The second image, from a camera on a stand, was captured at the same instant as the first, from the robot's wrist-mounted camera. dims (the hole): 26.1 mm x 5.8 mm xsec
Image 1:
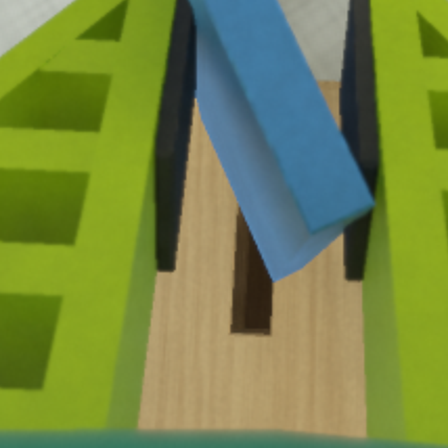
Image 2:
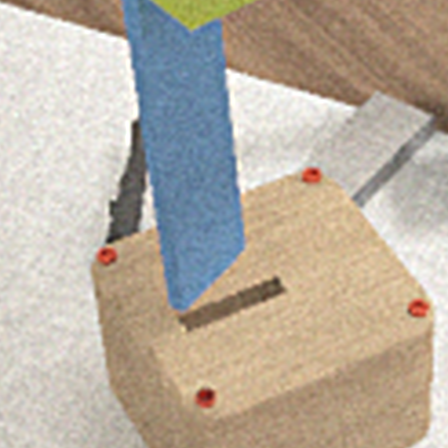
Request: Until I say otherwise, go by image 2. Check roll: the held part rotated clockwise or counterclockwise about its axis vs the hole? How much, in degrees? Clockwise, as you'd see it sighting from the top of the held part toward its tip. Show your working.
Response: Across its tip, its midline runs from (200, 274) to (215, 280)
Matched to the hole, that would run from (204, 272) to (212, 283)
So it's rolled about 28° counterclockwise
Answer: 28 deg counterclockwise
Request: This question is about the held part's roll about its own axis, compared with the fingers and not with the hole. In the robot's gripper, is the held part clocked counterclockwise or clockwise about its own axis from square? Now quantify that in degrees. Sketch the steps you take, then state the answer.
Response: Across its tip, its midline runs from (200, 274) to (215, 280)
Square in the fingers, that would run from (204, 272) to (212, 283)
So it's rolled about 28° counterclockwise
Answer: 28 deg counterclockwise
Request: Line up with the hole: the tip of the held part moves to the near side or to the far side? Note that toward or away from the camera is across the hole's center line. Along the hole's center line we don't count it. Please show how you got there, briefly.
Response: Tip at (208, 277), hole at (232, 303)
Gap along the axis ≈ 11.7 mm
Pushed straight in, it lands at (211, 313)
Its miss has a component of 8.6 px to the near side
Scale that way ≈ 3.12 px/mm
Offset = 8.6 / 3.12 = 2.8 mm
Answer: Far side
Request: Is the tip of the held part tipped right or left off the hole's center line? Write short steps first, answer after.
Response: Tip at (208, 277)
50 mm back along its center line: (184, 99)
If it were straight, that would be at (192, 105)
The difference has a component of 7.3 px left
At about 4.83 px/mm, that's 7.3 / 4.83 = 1.5 mm
Its top leans asin(1.5 / 50) = 2° that way, so its tip points right
Answer: Right
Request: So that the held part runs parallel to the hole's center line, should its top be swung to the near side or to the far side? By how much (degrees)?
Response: 2 deg to the near side
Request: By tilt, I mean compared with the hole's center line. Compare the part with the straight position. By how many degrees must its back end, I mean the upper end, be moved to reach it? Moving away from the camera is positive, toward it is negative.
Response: -2°
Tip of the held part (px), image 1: (250, 193)
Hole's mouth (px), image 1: (255, 240)
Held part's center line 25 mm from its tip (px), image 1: (250, 172)
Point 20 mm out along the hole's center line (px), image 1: (248, 231)
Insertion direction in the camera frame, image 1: [0.02, 0.30, 0.95]
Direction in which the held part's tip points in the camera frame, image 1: [-0.03, 0.31, 0.95]
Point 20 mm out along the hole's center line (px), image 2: (227, 241)
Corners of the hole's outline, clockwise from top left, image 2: (176, 315), (275, 275), (287, 291), (188, 331)
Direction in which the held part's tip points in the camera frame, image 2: [0.03, 0.61, 0.79]
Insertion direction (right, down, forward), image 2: [0.00, 0.58, 0.82]
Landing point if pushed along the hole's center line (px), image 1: (254, 200)
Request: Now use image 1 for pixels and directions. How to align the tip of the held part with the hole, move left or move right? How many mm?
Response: 0.2 mm right
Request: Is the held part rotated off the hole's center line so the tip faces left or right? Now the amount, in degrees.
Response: 3 deg left
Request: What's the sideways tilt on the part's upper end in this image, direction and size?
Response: Right, 3°
